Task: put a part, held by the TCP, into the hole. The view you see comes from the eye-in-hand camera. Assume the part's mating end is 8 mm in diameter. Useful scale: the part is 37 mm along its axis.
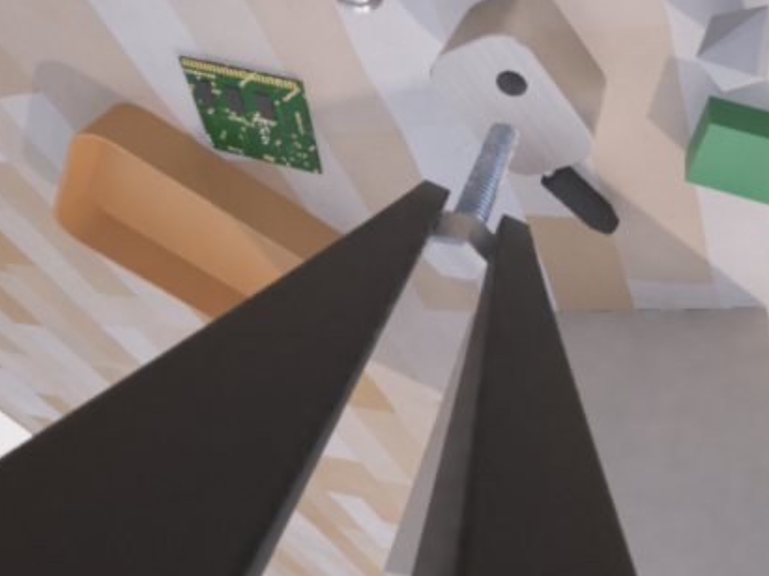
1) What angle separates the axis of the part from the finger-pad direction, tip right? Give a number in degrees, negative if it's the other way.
0
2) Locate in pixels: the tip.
(504, 132)
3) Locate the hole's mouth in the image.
(511, 83)
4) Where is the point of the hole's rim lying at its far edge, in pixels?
(506, 94)
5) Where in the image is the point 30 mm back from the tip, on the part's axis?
(464, 230)
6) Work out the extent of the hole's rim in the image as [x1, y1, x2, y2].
[495, 70, 527, 96]
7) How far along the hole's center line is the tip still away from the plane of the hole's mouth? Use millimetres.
19.0 mm
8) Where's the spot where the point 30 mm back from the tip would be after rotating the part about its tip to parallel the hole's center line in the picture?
(464, 230)
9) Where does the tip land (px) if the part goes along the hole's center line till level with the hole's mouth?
(523, 86)
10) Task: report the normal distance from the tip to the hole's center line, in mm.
3.5 mm
